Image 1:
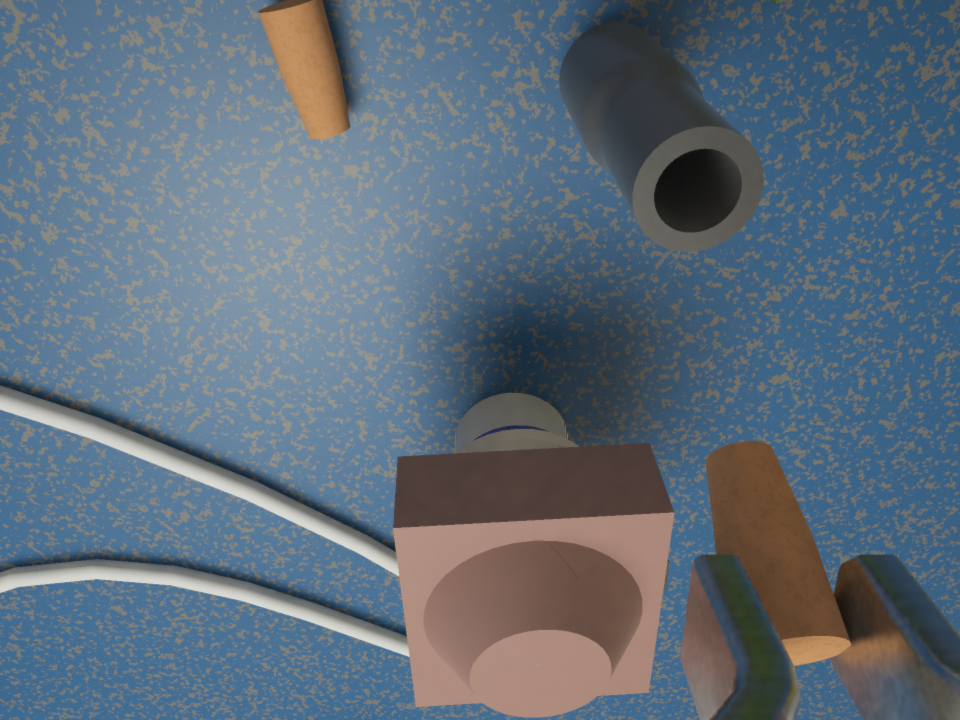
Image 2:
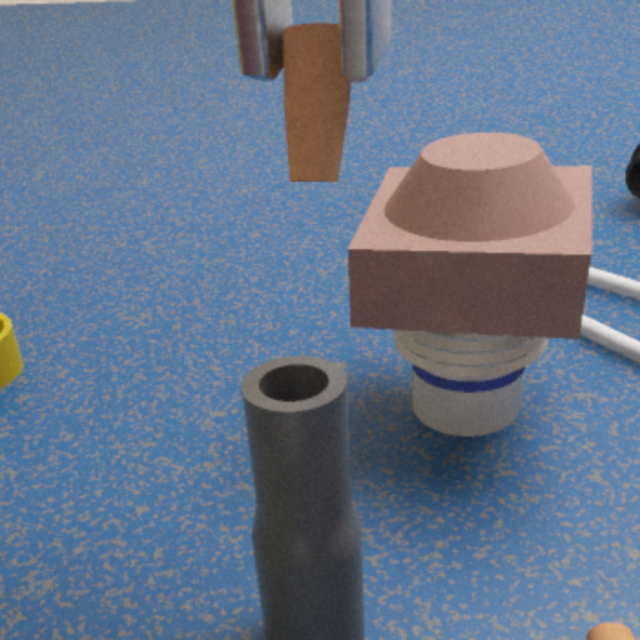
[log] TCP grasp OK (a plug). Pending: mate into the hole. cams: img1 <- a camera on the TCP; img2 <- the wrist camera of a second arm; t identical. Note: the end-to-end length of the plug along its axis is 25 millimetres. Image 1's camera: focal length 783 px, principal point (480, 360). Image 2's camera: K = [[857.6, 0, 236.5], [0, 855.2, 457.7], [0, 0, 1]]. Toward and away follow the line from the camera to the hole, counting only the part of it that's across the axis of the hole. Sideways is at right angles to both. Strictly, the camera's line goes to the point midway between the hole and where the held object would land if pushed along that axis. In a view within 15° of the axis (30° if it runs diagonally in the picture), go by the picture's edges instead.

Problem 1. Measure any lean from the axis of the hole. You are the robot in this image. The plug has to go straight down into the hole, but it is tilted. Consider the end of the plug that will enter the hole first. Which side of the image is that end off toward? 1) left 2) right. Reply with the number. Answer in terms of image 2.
1

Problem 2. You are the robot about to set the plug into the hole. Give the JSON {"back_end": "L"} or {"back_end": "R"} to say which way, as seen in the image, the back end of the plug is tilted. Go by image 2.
{"back_end": "R"}

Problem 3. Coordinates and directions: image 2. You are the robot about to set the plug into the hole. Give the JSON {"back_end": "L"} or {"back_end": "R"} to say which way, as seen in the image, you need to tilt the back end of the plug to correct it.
{"back_end": "L"}

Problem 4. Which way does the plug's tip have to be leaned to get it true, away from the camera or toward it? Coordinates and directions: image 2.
Away

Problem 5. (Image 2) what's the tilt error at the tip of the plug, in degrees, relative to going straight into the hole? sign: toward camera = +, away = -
+20°

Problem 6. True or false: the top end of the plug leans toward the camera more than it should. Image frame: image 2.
False

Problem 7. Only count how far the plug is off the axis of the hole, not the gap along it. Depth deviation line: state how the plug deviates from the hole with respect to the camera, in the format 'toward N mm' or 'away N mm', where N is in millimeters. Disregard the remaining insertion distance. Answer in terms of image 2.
away 26.3 mm

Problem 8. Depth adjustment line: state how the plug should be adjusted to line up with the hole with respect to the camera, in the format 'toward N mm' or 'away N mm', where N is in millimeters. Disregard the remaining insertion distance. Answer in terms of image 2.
toward 26.3 mm

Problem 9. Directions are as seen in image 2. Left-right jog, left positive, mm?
6.1 mm

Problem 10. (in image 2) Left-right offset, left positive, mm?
-6.1 mm

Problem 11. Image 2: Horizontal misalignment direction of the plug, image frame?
right
